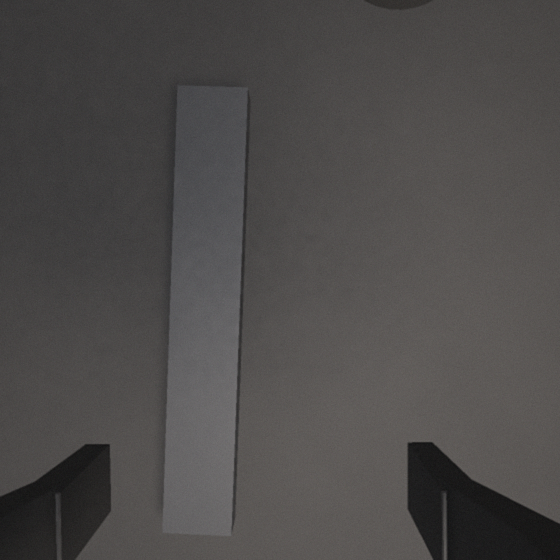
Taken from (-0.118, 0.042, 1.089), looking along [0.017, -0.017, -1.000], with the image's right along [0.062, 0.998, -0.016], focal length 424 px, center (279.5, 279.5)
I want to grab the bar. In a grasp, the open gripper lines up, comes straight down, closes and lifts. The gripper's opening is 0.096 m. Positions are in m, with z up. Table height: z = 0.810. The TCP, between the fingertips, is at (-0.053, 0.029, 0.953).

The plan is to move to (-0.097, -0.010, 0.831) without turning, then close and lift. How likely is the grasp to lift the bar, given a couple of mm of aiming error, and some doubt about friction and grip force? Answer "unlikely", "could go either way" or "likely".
could go either way
